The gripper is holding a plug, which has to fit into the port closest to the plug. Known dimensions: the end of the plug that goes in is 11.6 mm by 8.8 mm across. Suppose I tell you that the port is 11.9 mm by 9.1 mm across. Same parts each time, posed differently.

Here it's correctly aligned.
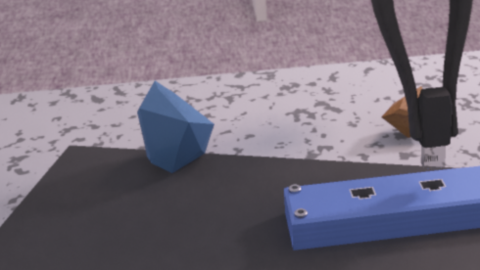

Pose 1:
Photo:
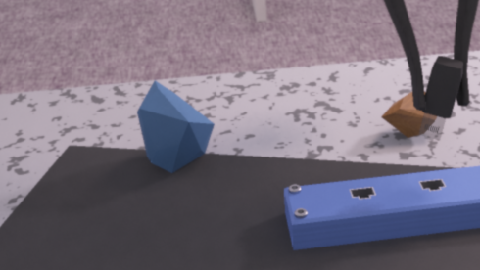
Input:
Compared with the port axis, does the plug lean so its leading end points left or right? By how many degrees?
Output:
12 degrees left
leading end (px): (429, 135)
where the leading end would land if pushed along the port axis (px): (428, 179)
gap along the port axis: 28.0 mm

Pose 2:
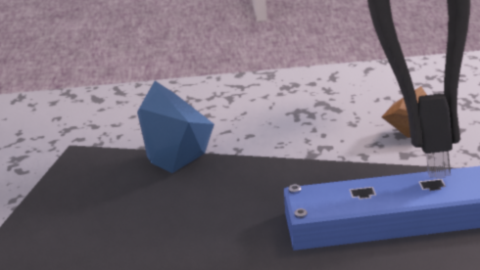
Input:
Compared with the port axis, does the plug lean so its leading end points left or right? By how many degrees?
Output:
7 degrees right
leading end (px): (439, 175)
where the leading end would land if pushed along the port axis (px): (439, 182)
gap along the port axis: 4.6 mm

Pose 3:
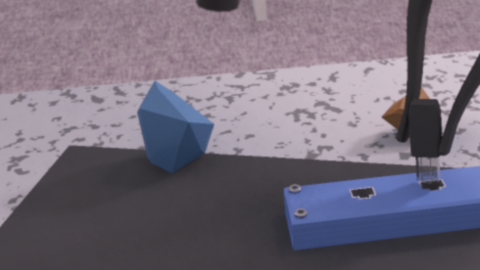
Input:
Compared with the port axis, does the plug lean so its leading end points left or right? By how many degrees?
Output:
4 degrees right
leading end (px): (428, 179)
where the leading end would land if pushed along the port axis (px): (428, 184)
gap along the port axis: 3.4 mm
